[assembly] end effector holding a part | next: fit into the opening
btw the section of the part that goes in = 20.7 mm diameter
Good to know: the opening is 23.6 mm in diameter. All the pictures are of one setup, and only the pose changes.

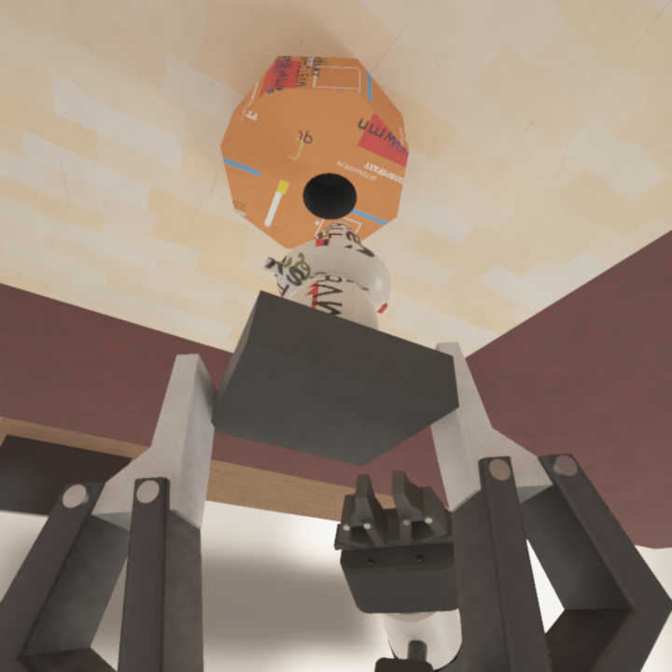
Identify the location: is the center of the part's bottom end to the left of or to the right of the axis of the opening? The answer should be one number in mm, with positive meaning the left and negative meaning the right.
-4.9

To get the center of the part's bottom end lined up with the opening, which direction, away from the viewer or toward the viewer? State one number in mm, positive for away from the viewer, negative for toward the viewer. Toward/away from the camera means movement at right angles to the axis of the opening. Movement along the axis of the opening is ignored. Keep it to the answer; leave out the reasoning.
0.3

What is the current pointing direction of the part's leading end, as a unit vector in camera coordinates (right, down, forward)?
[0.08, -0.79, 0.60]

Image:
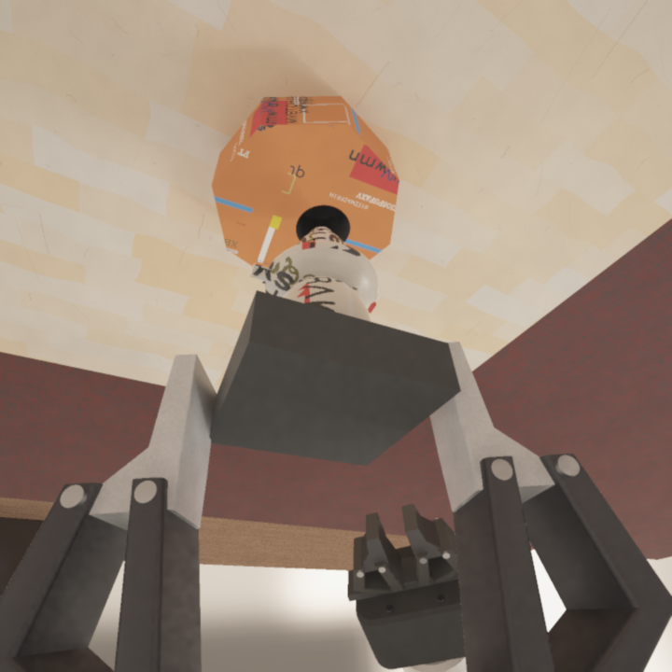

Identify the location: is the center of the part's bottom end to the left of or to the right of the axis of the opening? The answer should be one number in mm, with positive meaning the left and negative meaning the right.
0.9

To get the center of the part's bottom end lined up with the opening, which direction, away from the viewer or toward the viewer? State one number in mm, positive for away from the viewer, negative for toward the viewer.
4.2

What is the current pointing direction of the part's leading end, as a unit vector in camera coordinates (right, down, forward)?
[-0.02, -0.77, 0.64]
